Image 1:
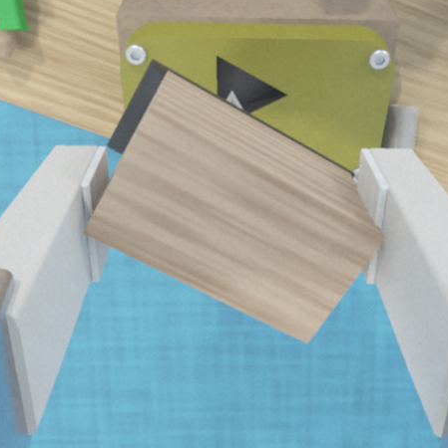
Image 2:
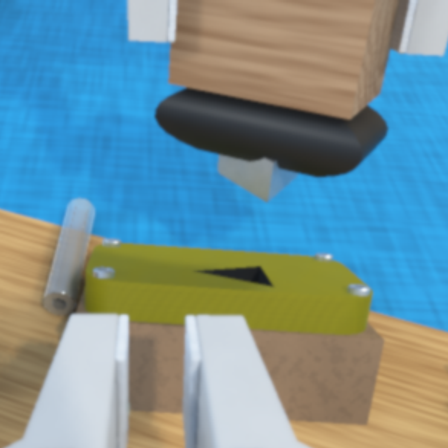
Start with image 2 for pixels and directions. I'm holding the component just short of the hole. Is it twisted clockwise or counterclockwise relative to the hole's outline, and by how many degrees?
Clockwise, 29.3 degrees.
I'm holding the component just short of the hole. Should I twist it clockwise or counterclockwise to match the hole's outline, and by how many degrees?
Counterclockwise, 29.3 degrees.
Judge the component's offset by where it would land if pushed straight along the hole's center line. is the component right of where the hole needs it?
yes
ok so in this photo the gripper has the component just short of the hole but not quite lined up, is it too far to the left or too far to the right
too far to the right
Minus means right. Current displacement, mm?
-2 mm
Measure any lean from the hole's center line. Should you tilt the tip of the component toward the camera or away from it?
toward
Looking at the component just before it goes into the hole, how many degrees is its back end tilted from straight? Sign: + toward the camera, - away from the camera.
+15.5°
